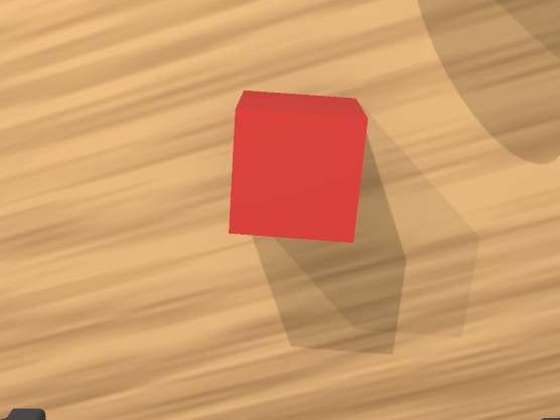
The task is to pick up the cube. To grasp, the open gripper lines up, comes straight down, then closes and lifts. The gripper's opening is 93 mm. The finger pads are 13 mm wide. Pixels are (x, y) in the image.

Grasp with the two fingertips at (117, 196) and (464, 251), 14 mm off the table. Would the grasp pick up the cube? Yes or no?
Yes
